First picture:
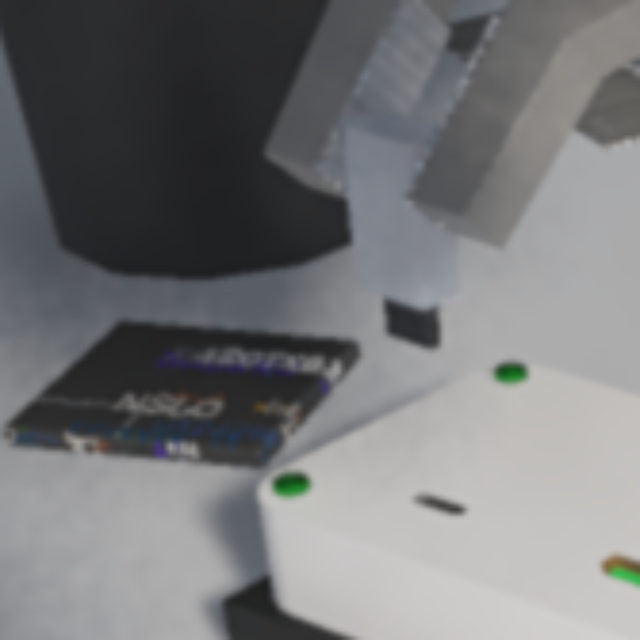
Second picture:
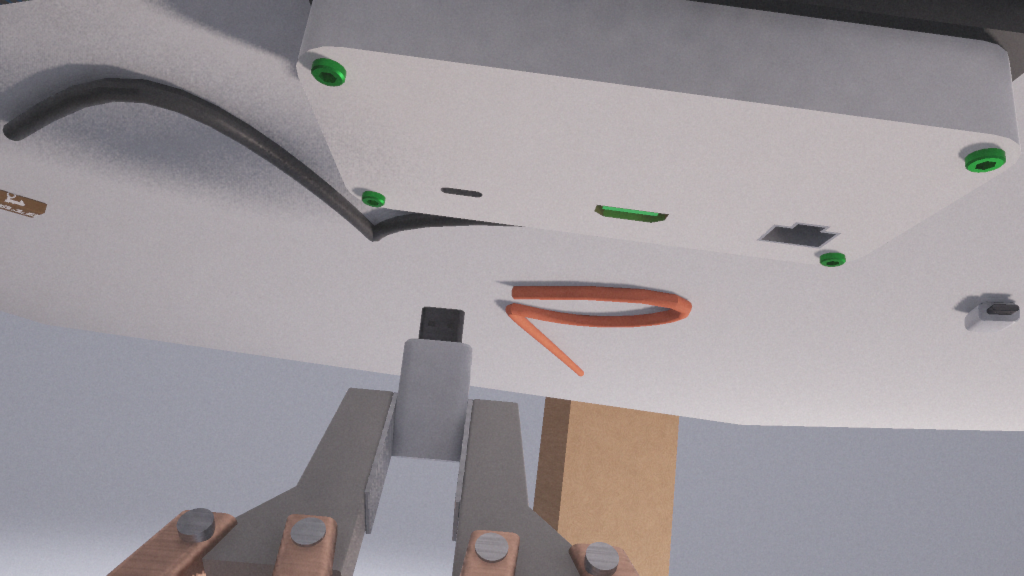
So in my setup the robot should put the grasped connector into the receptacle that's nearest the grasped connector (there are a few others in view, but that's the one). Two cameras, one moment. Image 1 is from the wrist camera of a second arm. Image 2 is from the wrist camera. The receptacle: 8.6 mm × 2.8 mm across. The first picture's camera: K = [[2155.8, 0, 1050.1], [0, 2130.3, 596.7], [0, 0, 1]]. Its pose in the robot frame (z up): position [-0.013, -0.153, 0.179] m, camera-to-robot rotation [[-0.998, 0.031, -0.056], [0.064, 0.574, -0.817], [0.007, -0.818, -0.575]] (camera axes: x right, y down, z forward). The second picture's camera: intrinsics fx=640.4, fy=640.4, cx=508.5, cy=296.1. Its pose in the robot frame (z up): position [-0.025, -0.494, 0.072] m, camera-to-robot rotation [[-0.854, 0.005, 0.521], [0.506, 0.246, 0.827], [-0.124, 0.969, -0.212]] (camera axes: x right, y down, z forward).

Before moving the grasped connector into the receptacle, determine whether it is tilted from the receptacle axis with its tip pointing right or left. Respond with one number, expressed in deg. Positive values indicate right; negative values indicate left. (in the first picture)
-1.5
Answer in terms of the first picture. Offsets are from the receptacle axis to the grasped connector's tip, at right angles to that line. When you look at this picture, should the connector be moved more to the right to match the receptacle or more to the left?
right
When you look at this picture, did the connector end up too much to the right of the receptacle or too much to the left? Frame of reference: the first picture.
left
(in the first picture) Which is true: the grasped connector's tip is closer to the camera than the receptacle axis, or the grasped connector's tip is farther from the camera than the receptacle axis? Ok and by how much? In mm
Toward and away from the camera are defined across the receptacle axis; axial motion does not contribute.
Closer, 1 mm
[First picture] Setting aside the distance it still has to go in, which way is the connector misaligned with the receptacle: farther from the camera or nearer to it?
Nearer
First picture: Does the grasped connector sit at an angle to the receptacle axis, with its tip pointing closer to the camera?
No
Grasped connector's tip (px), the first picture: (413, 340)
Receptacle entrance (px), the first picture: (439, 504)
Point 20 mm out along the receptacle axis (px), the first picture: (424, 367)
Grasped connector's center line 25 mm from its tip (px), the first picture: (398, 152)
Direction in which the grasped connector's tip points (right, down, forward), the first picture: [-0.08, 0.85, 0.53]
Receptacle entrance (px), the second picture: (461, 192)
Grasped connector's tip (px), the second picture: (443, 309)
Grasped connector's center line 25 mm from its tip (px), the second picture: (428, 441)
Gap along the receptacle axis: 24 mm
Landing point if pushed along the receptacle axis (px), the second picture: (461, 195)
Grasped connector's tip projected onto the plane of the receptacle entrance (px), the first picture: (432, 508)
